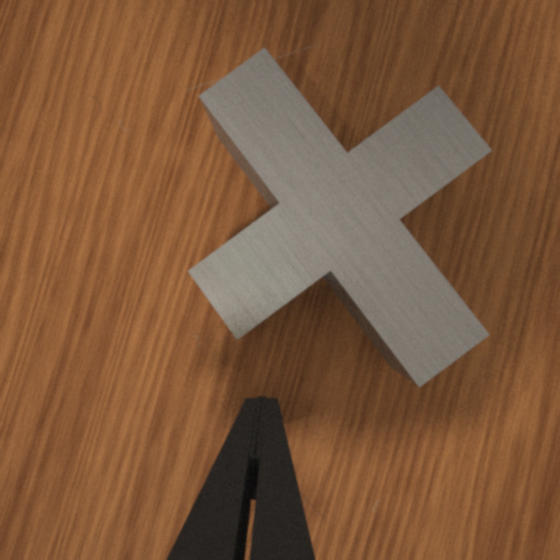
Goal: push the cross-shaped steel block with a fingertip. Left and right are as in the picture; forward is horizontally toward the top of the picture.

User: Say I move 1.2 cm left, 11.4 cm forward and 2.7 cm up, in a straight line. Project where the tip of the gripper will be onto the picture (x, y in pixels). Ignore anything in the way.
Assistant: (217, 62)

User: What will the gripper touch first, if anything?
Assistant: The cross-shaped steel block
